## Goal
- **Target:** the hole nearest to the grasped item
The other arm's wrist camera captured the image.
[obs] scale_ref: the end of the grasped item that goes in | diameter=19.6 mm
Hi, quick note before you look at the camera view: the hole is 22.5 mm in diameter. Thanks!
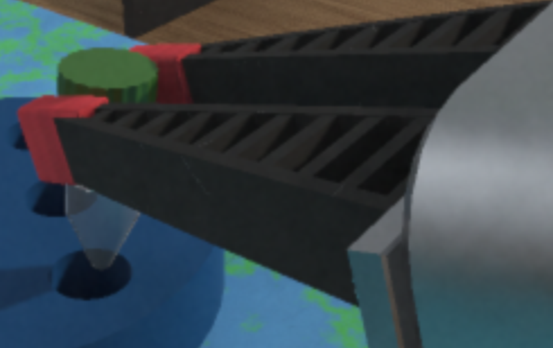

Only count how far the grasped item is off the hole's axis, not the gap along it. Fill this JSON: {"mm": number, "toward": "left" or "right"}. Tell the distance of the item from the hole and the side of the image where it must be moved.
{"mm": 3, "toward": "left"}
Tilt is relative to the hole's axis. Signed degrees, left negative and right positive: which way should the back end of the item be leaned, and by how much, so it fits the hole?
-6°
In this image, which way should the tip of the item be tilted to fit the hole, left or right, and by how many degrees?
Right, 6 degrees
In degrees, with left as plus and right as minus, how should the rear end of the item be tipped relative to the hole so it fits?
+6°
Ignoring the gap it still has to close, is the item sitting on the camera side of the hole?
No
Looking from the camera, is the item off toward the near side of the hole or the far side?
Far side
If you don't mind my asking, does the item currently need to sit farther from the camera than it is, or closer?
closer
